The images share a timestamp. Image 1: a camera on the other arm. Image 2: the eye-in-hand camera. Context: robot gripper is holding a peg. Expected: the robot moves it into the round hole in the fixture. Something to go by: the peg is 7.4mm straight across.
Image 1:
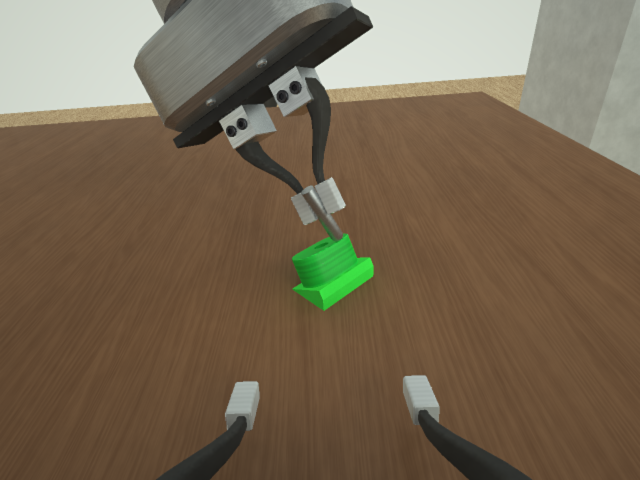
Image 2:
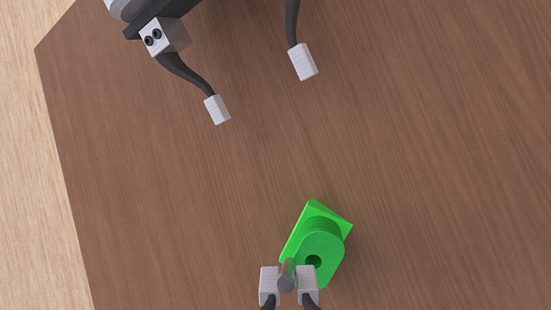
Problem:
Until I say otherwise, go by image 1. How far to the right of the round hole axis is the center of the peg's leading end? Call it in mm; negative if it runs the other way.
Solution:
+11
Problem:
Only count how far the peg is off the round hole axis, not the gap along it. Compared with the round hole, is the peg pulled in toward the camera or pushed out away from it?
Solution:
Pulled in
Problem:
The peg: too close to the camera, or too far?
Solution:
Too close
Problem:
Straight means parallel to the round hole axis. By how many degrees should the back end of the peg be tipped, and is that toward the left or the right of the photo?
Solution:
11°, toward the right.
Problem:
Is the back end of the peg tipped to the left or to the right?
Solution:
left
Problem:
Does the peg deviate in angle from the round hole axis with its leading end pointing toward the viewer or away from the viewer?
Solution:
away
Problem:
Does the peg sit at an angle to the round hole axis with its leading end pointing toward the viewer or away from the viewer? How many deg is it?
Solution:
18 degrees away
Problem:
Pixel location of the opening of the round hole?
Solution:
(321, 245)
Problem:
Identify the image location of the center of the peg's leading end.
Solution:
(339, 239)
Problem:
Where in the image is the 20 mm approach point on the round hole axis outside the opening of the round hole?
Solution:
(308, 213)
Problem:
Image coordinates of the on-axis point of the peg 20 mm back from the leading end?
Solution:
(321, 212)
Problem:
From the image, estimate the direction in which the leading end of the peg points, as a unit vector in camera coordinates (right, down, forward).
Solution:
[0.50, 0.73, 0.47]
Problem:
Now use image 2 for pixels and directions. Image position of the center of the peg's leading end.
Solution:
(290, 262)
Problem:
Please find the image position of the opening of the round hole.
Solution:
(313, 261)
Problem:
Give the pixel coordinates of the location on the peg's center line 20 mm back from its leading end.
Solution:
(288, 273)
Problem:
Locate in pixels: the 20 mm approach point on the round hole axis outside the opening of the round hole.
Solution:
(314, 288)
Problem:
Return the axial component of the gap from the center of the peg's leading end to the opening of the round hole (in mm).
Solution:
0
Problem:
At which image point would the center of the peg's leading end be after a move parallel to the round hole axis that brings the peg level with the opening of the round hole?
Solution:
(290, 262)
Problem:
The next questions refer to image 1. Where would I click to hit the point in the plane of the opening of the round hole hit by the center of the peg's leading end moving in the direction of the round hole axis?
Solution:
(339, 240)
